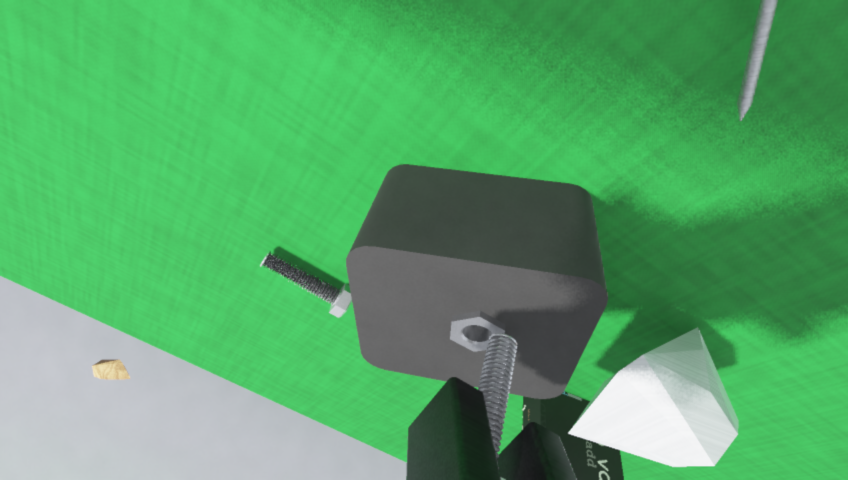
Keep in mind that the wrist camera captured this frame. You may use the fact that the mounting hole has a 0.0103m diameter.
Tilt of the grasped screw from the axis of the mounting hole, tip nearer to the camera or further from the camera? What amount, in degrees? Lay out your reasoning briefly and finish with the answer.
Tip at [503, 340]
20 mm back along its center line: [492, 396]
If it were straight, that would be at [499, 395]
The difference has a component of 2.2 px further from the camera
At about 1.6 px/mm, that's 2.2 / 1.6 = 1.4 mm
Its back end leans asin(1.4 / 20) = 4° that way, so its tip points nearer to the camera
=> 4° nearer
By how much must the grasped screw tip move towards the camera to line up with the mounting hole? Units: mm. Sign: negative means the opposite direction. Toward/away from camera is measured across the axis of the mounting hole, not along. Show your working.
Tip at [503, 340], mounting hole at [476, 335]
Gap along the axis ≈ 3.8 mm
Pushed straight in, it lands at [503, 331]
Its miss has a component of 6.9 px nearer to the camera
Scale that way ≈ 1.67 px/mm
Offset = 6.9 / 1.67 = 4.1 mm
=> -4.1
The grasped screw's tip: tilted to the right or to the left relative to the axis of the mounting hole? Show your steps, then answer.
Tip at [503, 340]
20 mm back along its center line: [492, 396]
If it were straight, that would be at [499, 395]
The difference has a component of 6.8 px to the left
At about 3.31 px/mm, that's 6.8 / 3.31 = 2.1 mm
Its back end leans asin(2.1 / 20) = 6° that way, so its tip points to the right
=> right
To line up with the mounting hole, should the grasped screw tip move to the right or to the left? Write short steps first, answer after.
Tip at [503, 340], mounting hole at [476, 335]
Gap along the axis ≈ 3.8 mm
Pushed straight in, it lands at [503, 331]
Its miss has a component of 26.7 px to the right
Scale that way ≈ 2.87 px/mm
Offset = 26.7 / 2.87 = 9.3 mm
=> left
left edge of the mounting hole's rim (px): [462, 333]
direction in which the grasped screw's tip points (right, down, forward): [0.29, -0.70, 0.65]
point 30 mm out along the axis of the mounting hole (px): [466, 416]
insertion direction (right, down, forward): [0.20, -0.66, 0.72]
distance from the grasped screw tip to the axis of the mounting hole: 10.2 mm
